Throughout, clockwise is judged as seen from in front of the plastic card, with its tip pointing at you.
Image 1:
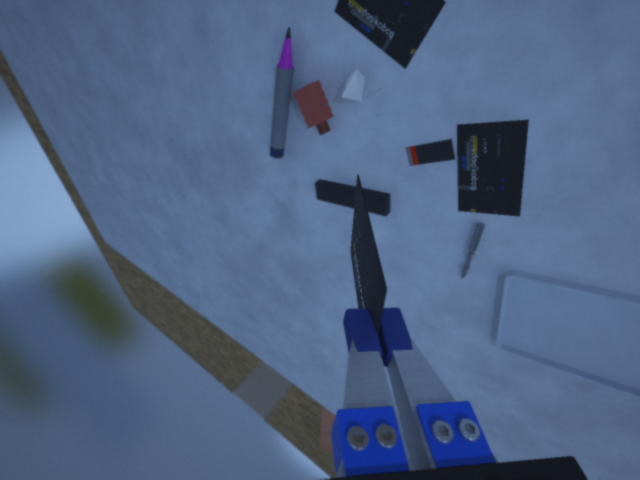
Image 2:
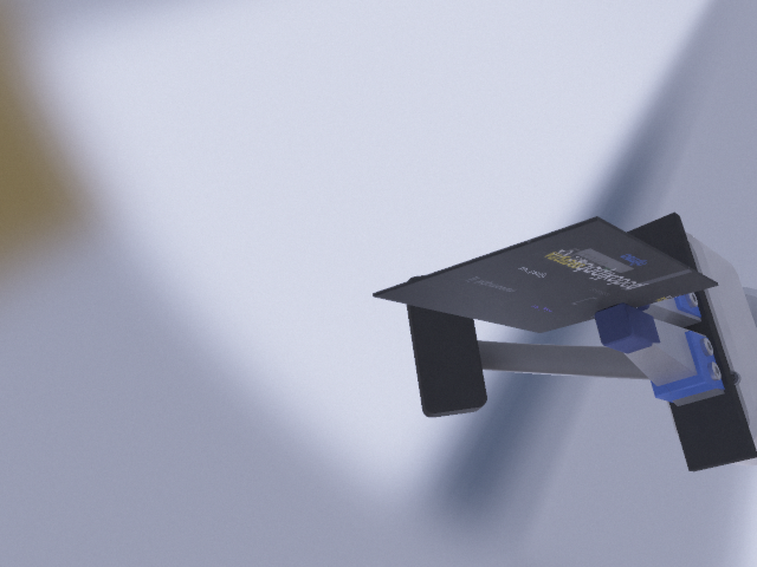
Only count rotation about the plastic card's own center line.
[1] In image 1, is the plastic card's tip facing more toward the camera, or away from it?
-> away
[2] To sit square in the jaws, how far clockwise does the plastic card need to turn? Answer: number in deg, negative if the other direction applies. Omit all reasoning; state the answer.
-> -4
